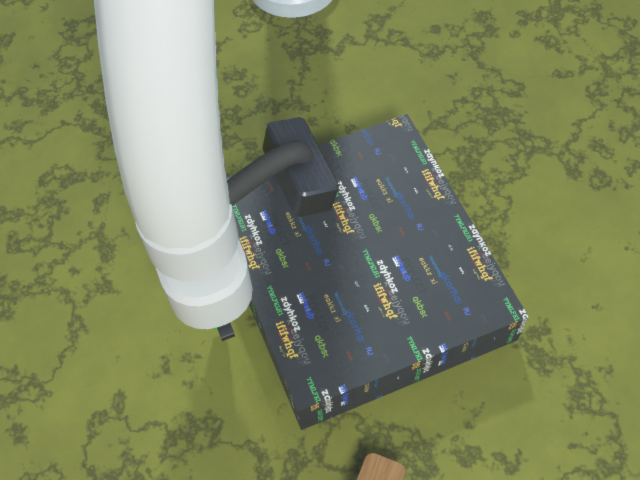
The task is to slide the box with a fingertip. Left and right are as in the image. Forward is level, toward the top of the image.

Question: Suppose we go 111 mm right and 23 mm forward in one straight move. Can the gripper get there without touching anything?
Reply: No
